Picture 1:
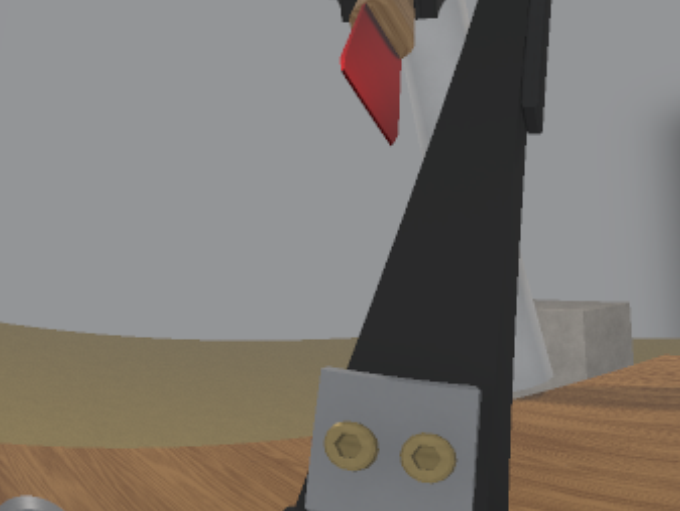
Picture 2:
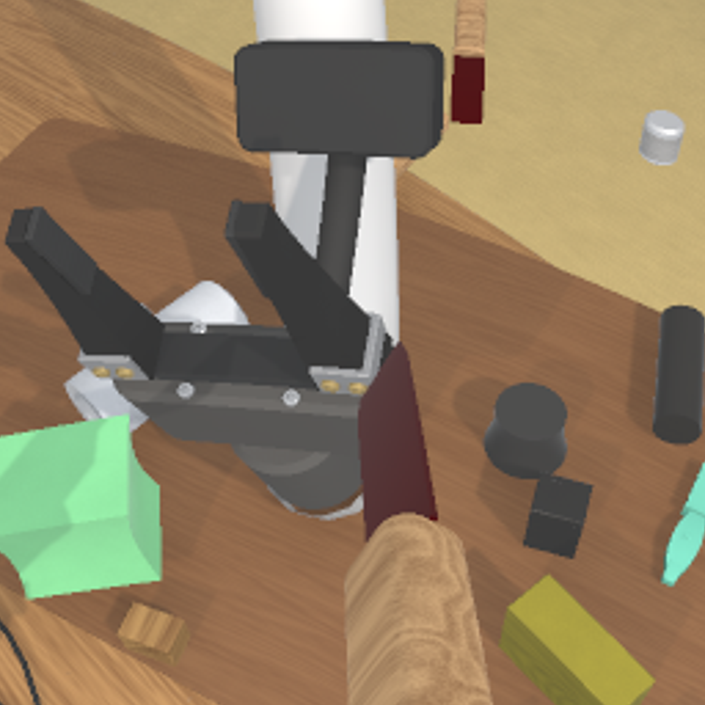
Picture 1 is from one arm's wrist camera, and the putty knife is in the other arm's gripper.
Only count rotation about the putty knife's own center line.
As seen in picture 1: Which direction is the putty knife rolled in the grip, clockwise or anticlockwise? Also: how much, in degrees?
anticlockwise, 27 degrees
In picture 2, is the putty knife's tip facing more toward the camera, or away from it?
away
